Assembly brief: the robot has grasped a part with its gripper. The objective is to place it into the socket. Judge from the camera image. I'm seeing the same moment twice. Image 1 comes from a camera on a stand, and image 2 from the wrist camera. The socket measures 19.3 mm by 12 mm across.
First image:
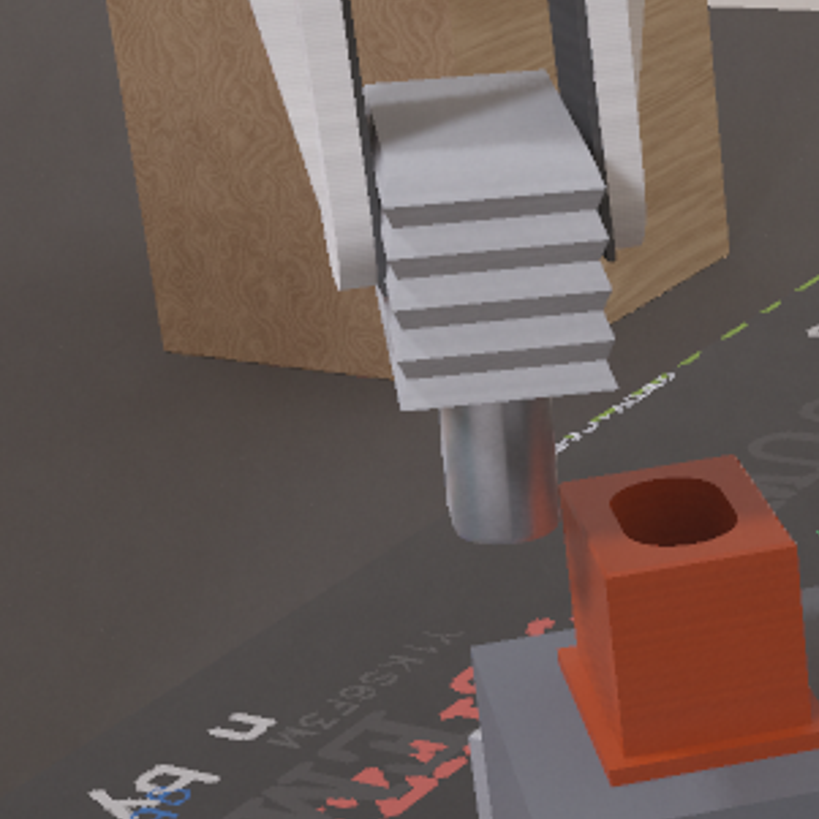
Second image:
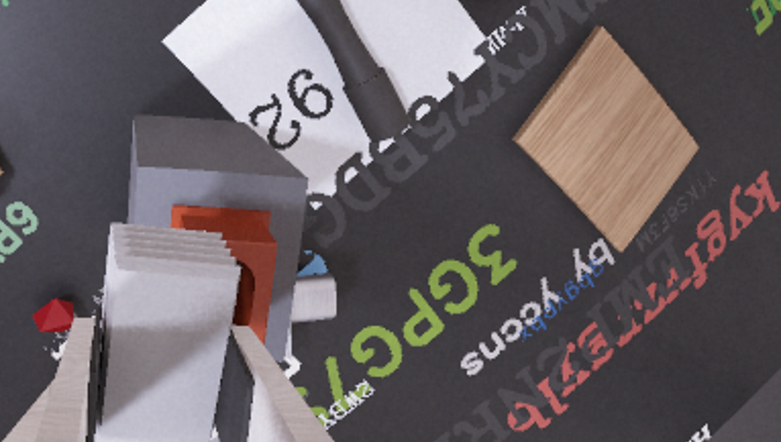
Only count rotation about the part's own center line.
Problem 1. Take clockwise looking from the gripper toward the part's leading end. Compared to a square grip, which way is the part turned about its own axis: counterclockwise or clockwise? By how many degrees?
Clockwise, 3°

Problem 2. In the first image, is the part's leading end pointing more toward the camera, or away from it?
Away

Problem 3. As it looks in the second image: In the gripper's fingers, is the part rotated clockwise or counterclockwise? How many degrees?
Clockwise, 3°
